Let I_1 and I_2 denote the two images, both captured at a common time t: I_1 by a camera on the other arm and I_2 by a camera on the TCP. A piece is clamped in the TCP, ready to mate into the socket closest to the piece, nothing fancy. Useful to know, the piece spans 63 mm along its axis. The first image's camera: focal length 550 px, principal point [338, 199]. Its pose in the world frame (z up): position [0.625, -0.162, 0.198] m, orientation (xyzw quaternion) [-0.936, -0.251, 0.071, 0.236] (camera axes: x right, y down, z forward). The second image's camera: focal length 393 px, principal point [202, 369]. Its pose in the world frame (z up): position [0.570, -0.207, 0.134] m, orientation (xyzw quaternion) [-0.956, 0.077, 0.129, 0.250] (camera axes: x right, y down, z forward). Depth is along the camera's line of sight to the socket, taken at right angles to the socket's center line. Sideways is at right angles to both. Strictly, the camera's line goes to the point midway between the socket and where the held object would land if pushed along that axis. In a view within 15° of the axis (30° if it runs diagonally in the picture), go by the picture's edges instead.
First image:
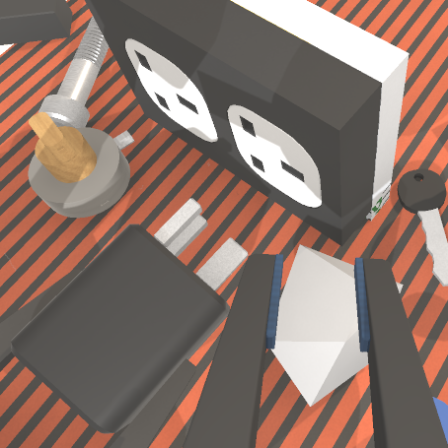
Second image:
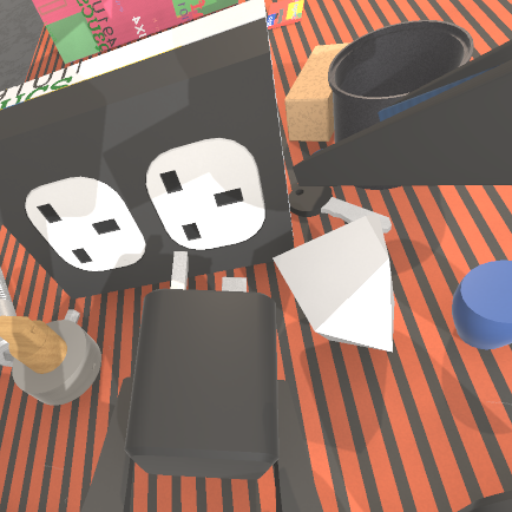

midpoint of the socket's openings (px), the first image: [274, 160]
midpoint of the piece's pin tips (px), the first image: [222, 230]
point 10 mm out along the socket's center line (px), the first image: [255, 181]
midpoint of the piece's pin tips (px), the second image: [211, 279]
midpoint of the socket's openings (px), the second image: [207, 202]
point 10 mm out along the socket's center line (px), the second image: [207, 222]
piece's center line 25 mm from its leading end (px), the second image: [208, 346]
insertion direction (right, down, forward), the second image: [0.02, -0.88, 0.47]
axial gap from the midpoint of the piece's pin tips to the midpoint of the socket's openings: 28 mm
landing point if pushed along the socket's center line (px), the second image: [212, 221]
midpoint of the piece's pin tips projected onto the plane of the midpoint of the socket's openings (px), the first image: [276, 172]
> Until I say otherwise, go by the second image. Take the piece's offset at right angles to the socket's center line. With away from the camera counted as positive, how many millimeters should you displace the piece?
-8 mm
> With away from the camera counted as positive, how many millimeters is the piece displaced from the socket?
8 mm
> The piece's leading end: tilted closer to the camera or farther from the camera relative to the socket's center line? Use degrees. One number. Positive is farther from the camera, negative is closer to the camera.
-6
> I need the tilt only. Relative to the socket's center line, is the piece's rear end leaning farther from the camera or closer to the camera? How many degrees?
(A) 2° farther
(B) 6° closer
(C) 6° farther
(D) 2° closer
C
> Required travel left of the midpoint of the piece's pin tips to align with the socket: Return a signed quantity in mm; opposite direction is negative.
2
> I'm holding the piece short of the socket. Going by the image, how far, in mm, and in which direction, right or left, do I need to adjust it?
2 mm, left
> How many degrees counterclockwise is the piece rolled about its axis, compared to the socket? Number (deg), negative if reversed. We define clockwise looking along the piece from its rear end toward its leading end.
-16
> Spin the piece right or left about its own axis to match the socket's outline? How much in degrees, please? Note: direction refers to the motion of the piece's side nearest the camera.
16° left
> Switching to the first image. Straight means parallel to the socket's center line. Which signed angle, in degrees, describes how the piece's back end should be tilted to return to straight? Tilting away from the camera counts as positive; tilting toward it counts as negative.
-6°
